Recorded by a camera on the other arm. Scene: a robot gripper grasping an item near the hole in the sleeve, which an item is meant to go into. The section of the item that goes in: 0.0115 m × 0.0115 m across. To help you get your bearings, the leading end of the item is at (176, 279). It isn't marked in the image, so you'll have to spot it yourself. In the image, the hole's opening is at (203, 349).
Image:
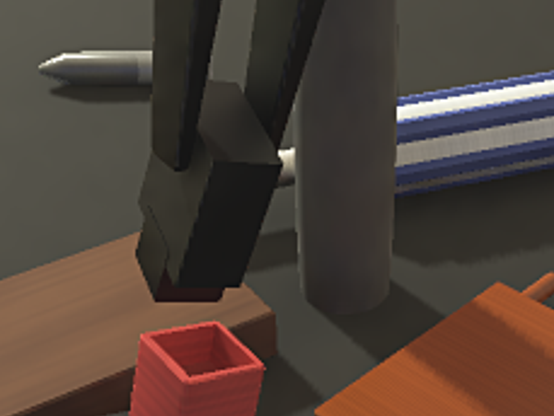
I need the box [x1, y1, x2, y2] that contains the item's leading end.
[136, 257, 217, 302]
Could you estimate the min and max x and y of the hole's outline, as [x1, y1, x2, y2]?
[149, 324, 256, 377]
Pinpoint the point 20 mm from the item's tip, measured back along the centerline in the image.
(207, 180)
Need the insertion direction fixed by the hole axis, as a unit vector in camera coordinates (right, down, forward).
[-0.21, 0.82, 0.53]
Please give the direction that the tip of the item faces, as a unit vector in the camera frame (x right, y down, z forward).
[-0.32, 0.70, 0.63]
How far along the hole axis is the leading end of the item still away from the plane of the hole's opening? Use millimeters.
10.9 mm
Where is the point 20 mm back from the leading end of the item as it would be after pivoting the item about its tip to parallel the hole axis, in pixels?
(194, 167)
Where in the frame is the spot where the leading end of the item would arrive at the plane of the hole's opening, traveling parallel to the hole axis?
(168, 336)
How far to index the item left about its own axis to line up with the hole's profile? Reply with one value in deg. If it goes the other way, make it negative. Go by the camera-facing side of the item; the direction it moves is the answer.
-12
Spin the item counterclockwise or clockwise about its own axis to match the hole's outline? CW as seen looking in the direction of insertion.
counterclockwise
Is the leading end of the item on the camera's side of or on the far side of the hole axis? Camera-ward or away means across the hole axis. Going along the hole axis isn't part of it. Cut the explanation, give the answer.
far side
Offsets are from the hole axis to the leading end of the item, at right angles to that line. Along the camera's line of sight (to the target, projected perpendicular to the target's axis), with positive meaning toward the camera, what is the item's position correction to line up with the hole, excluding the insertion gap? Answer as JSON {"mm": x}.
{"mm": 2.4}
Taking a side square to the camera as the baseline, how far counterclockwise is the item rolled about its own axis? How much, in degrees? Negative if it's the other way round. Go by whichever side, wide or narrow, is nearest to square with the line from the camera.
27
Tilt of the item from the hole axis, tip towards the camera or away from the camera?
away
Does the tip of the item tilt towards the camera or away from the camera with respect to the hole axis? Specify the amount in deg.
9° away
